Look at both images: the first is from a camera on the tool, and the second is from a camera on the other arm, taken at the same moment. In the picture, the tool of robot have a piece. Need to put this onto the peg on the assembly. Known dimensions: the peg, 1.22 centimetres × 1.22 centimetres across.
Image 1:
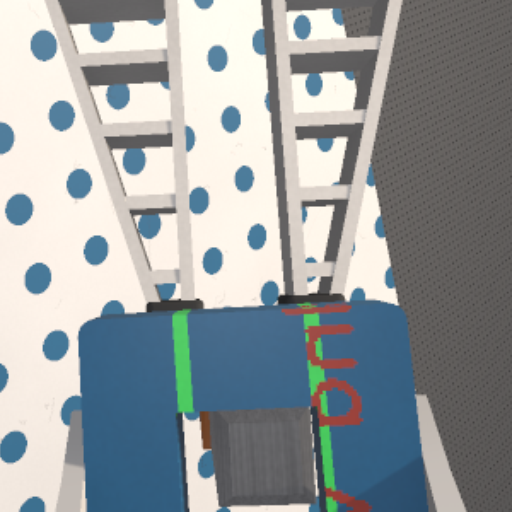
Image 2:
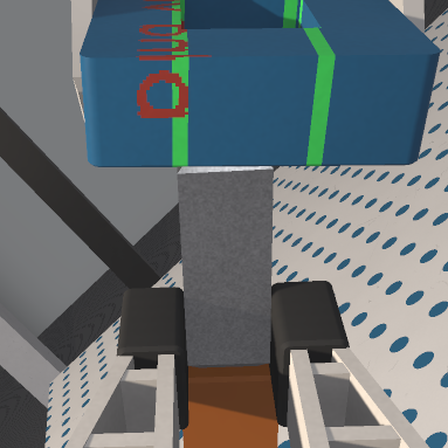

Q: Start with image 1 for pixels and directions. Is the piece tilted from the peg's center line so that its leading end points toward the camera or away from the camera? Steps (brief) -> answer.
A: Leading end at (250, 461)
10 mm back along its center line: (251, 480)
If it were straight, that would be at (257, 486)
The difference has a component of 7.4 px toward the camera
At about 9.64 px/mm, that's 7.4 / 9.64 = 0.8 mm
Its back end leans asin(0.8 / 10) = 5° that way, so its leading end points away from the camera
Answer: Away
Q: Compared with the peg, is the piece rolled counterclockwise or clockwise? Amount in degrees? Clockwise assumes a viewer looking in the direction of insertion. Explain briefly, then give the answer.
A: Across its leading end, its midline runs from (100, 467) to (404, 455)
Matched to the peg, that would run from (100, 464) to (404, 458)
So it's rolled about 1° counterclockwise
Answer: Counterclockwise, 1 deg
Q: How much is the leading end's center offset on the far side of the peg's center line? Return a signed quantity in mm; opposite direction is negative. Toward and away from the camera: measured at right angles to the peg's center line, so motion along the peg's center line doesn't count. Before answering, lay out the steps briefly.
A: Image 1: leading end at (250, 461), peg at (265, 458)
Image 2: leading end at (240, 108), peg at (222, 142)
Let g be the gap along the axis, d the offset away from image 1's camera, and s the offset to the right in image 1
s ≈ -1.9 mm
In image 1 it looks -0.3 mm out along the axis: 0.27 g + 0.96 d + 0.03 s = -0.3
In image 2 it looks 4.1 mm out along the axis: 0.95 g + 0.31 d - 0.09 s = 4.1
Solving: g = 4.6 mm, d = -1.6 mm
Answer: -1.6
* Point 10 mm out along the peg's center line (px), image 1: (274, 482)
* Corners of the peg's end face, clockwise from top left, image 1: (228, 423), (298, 421), (303, 494), (232, 496)
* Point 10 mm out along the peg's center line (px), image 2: (221, 64)
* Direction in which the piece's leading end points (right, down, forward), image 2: [0.02, 0.81, 0.58]
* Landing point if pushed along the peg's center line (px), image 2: (240, 143)
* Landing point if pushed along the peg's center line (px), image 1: (247, 451)
